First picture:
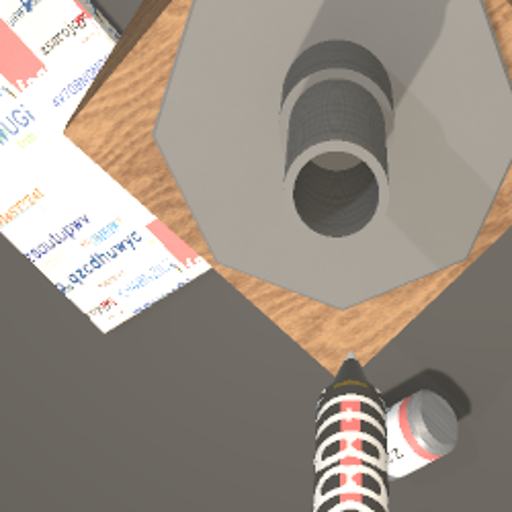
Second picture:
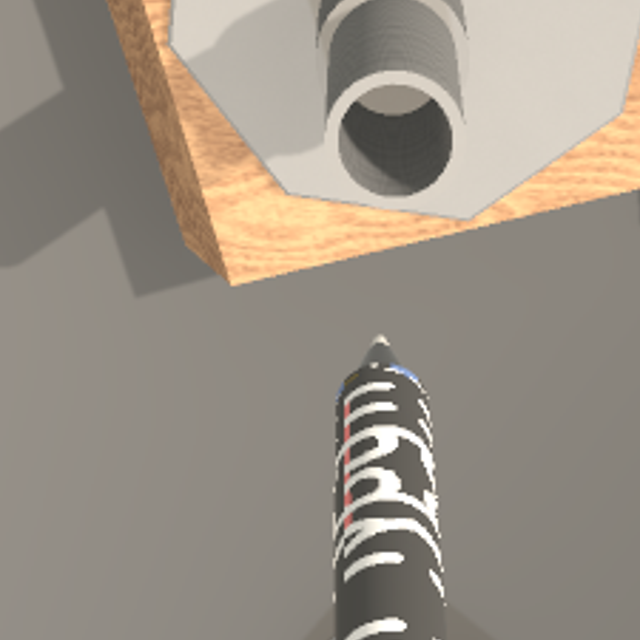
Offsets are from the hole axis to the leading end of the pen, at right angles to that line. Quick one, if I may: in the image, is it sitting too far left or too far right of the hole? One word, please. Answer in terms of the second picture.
left

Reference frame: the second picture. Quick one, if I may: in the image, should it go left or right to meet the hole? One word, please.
right

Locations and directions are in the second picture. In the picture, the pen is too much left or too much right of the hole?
Too much left

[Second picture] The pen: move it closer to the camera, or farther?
Farther

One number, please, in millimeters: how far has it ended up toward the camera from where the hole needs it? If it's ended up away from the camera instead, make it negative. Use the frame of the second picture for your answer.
+0.7 mm
